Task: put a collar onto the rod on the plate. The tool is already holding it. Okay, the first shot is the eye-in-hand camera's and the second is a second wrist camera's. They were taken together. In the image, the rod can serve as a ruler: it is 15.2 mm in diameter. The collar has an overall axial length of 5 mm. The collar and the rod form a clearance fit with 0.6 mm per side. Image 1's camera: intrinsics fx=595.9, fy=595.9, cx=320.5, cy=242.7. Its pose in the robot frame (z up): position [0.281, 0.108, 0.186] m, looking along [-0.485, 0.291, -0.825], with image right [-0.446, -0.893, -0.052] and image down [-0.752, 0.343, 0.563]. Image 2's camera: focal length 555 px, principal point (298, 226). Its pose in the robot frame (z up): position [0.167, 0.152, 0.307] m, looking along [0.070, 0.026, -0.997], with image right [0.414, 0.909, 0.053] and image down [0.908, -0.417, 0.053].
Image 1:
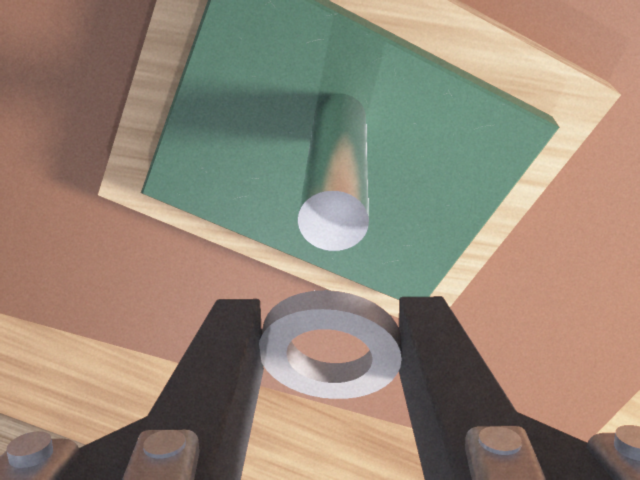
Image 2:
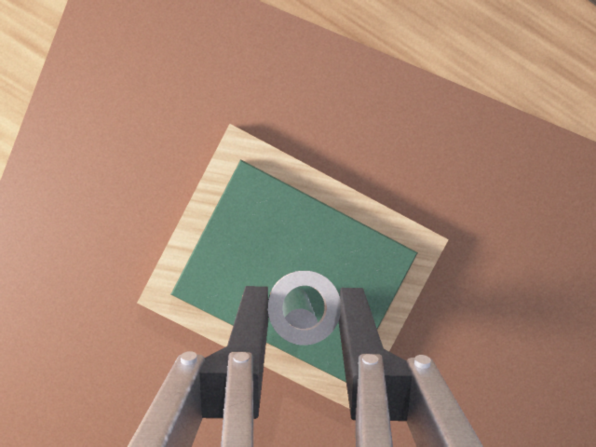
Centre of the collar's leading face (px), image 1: (331, 337)
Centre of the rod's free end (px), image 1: (333, 221)
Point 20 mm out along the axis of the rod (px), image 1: (329, 278)
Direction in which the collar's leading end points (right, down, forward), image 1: [0.10, -0.66, 0.74]
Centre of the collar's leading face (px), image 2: (303, 306)
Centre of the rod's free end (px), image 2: (300, 326)
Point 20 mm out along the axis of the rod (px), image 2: (303, 338)
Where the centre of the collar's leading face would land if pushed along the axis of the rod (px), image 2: (300, 296)
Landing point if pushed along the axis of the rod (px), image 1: (335, 269)

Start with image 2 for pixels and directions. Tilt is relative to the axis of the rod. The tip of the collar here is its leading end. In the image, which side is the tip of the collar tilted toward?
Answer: Left

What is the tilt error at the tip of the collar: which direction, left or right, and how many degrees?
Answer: Left, 2.9°

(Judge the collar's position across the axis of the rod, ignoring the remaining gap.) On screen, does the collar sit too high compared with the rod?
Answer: Yes

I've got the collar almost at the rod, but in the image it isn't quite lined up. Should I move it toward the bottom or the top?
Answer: bottom

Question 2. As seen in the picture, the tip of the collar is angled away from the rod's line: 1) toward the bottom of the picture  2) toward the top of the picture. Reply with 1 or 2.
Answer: 1

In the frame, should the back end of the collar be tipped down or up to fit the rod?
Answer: down

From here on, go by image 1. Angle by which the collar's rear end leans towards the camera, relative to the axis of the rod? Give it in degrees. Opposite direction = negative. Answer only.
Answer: -7.6
